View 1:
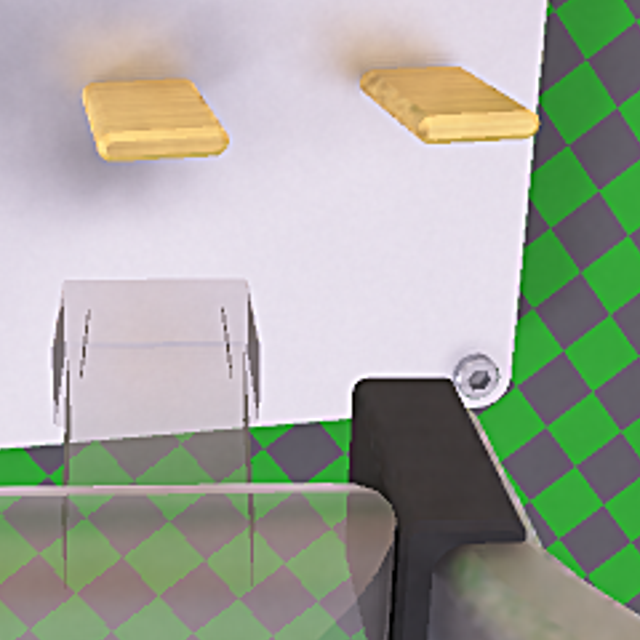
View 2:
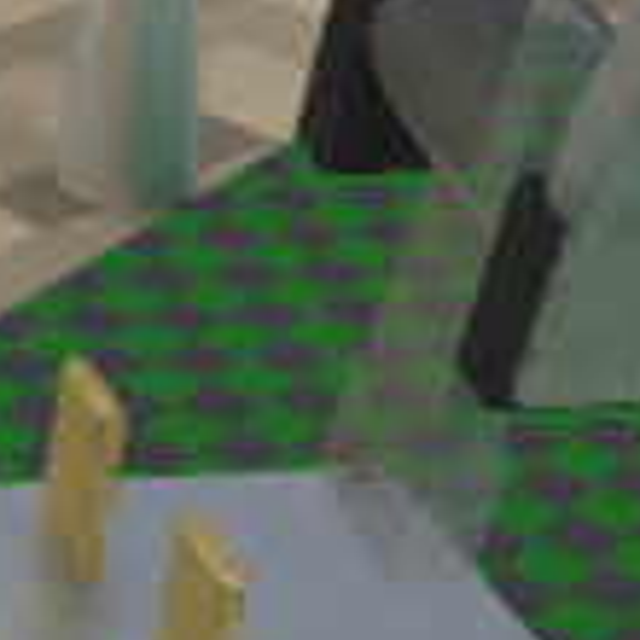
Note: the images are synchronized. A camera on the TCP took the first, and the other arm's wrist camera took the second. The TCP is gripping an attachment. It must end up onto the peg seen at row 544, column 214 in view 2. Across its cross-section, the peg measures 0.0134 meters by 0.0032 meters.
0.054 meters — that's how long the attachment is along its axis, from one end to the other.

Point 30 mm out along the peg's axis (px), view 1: [223, 266]
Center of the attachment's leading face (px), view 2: [391, 525]
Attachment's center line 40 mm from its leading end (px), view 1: [158, 566]
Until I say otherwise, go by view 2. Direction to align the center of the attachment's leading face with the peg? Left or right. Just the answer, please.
Left
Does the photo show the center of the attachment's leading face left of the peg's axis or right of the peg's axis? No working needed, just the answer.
Right
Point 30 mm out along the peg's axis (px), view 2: [272, 258]
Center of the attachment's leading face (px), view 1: [155, 316]
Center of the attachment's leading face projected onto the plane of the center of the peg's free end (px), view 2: [387, 542]
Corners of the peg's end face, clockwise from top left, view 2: [184, 514], [199, 514], [244, 575], [229, 575]
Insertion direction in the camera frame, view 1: [-0.14, -0.31, 0.94]
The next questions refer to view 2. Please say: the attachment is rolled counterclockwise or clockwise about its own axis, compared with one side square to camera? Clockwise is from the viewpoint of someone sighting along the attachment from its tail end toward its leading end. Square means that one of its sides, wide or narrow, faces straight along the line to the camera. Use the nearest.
Counterclockwise
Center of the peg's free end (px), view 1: [165, 146]
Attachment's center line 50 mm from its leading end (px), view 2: [542, 67]
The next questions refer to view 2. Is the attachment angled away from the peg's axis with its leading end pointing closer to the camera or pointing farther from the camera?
Farther
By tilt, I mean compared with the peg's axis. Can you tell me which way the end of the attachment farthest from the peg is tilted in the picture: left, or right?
Right
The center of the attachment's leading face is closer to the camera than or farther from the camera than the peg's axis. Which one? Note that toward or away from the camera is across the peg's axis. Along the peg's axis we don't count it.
Farther
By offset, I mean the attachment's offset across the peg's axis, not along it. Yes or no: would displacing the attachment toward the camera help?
Yes
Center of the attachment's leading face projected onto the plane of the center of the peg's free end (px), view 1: [153, 308]
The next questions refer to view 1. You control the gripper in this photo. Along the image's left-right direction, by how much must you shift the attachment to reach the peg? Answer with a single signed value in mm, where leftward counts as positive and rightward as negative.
-7.1 mm
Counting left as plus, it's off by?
7.1 mm
